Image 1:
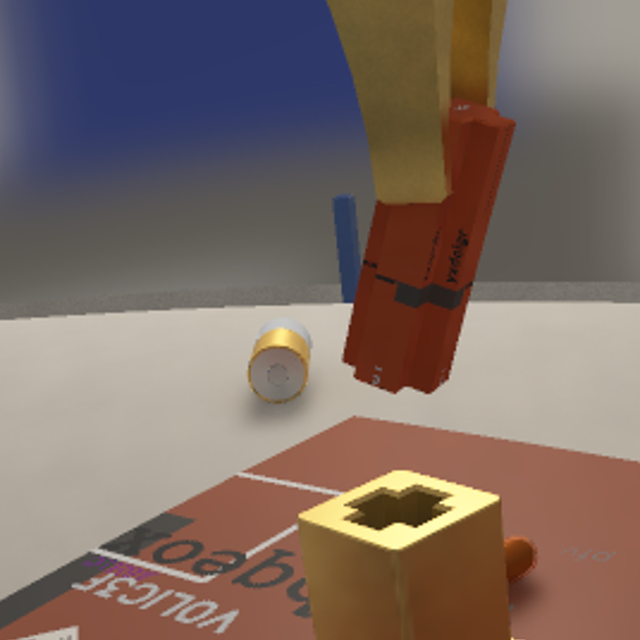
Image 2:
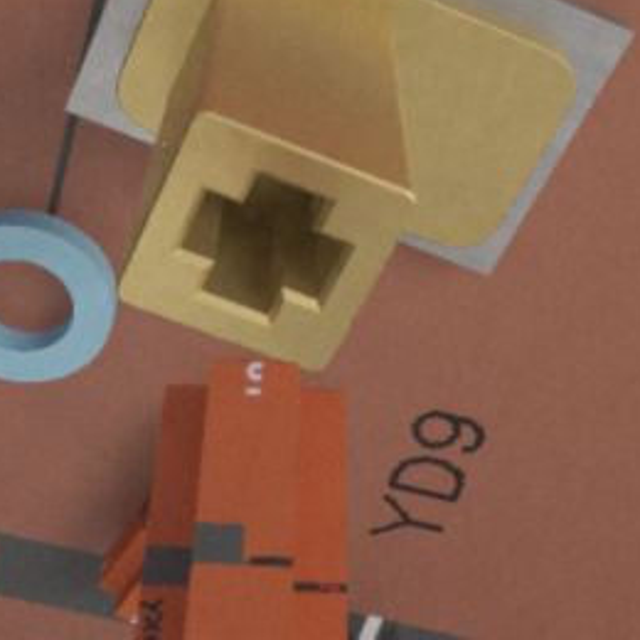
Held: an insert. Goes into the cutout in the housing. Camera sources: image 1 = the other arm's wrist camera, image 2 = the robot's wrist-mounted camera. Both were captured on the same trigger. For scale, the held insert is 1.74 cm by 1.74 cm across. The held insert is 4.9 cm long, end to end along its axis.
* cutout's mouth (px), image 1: (398, 506)
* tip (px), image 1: (394, 372)
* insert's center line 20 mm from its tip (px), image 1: (419, 268)
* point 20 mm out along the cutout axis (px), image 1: (387, 403)
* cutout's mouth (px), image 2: (262, 249)
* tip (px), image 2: (256, 407)
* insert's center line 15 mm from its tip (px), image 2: (247, 556)
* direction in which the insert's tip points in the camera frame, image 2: [0.04, -0.68, 0.73]
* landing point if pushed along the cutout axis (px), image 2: (267, 262)
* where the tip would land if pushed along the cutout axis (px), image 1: (408, 505)
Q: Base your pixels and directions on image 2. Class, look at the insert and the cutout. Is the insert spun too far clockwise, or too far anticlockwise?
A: anticlockwise
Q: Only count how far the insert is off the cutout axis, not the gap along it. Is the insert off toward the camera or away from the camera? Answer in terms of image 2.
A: away from the camera
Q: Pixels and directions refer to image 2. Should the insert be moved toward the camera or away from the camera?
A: toward the camera
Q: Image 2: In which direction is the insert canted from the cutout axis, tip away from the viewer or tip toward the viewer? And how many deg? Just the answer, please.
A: 19° toward
